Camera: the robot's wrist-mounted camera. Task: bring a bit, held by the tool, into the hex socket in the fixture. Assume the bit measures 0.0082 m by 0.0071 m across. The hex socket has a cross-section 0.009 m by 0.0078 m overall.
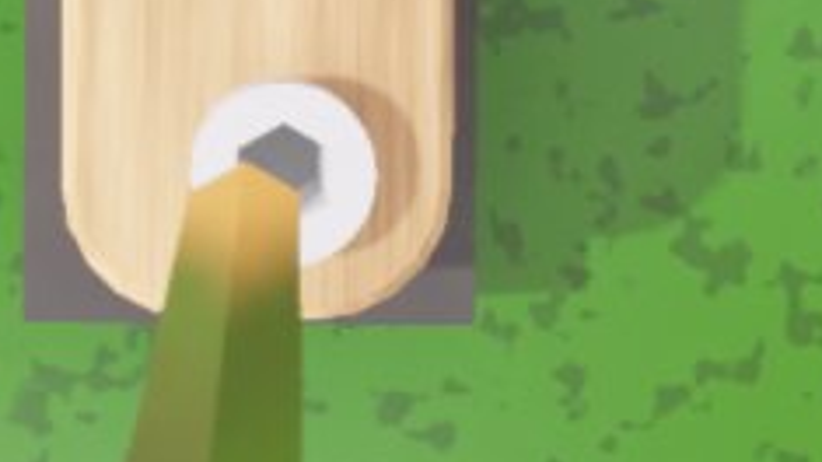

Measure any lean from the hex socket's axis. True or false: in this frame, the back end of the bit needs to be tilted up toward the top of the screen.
True
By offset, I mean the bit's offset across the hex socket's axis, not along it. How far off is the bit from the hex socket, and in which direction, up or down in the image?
2.8 mm up
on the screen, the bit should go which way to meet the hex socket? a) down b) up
a
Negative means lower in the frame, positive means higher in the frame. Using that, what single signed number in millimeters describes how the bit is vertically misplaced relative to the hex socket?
+2.8 mm
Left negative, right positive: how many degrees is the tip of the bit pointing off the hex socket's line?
4°
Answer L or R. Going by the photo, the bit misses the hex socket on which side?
L
